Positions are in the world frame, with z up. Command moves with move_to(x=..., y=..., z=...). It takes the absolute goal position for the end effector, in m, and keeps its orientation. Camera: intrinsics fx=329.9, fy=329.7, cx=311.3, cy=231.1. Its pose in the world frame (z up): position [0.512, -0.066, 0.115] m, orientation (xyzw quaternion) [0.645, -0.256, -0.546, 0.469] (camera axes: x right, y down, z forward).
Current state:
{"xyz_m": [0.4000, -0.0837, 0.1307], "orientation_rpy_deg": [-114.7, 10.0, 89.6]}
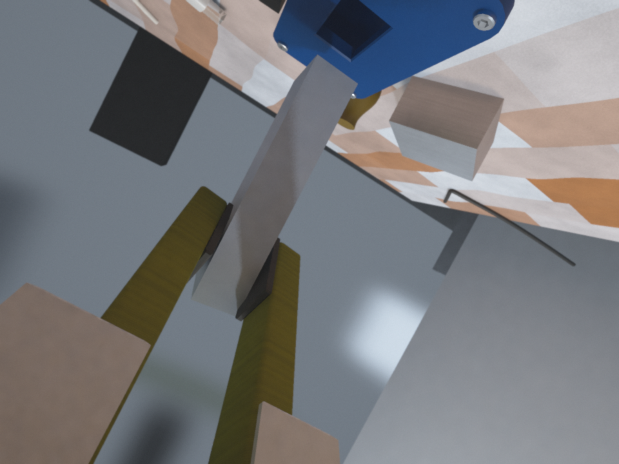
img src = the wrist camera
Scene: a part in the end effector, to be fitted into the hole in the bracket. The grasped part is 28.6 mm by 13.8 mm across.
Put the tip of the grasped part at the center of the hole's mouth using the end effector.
move_to(x=0.4000, y=-0.0837, z=0.1130)
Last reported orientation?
[-114.7, 10.0, 89.6]
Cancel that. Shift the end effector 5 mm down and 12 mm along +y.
move_to(x=0.4000, y=-0.0717, z=0.1257)
